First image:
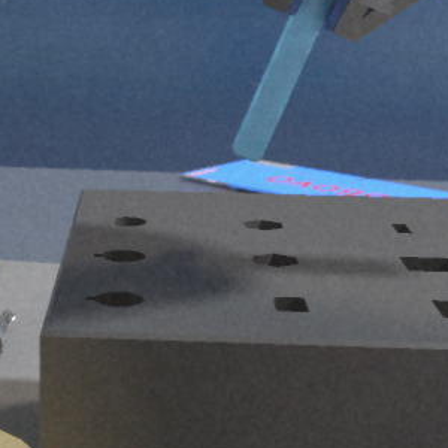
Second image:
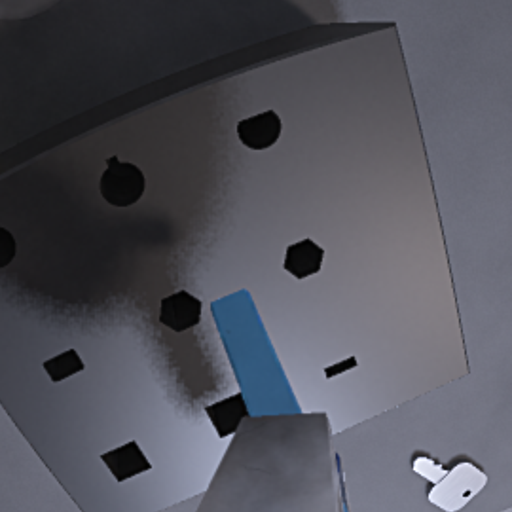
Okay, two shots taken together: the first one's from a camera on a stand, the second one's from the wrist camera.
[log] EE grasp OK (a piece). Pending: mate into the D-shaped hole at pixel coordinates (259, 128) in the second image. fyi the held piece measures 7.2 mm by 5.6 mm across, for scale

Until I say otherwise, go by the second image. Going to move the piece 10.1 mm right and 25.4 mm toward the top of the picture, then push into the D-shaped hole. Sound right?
No. Swing the piece's tail end 5 degrees left and 20 degrees toward the top of the picture, pivoting on its tip. Then make that move, and slide it straight in.
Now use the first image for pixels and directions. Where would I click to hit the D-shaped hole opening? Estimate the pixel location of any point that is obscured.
(127, 221)
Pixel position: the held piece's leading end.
(241, 155)
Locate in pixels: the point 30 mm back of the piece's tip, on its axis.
(308, 5)
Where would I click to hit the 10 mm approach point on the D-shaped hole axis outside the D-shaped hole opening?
(128, 174)
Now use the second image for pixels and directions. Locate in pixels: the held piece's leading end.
(230, 301)
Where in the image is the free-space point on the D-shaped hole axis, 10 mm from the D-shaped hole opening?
(271, 136)
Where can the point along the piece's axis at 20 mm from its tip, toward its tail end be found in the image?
(267, 393)
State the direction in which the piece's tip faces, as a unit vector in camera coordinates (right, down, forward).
[-0.39, -0.76, 0.52]
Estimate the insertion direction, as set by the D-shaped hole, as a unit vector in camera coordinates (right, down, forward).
[-0.33, -0.51, 0.79]
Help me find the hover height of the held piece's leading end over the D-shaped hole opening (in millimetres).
17.7 mm
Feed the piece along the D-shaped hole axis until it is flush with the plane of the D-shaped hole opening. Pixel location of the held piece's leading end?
(215, 264)
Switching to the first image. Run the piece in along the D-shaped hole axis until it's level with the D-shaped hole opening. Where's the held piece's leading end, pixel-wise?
(237, 245)
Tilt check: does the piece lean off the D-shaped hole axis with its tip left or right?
Left
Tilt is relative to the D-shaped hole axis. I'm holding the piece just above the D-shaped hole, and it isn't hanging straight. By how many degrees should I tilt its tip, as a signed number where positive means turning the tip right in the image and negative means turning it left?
21°
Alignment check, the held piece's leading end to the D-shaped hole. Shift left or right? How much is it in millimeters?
Left, 22.2 mm
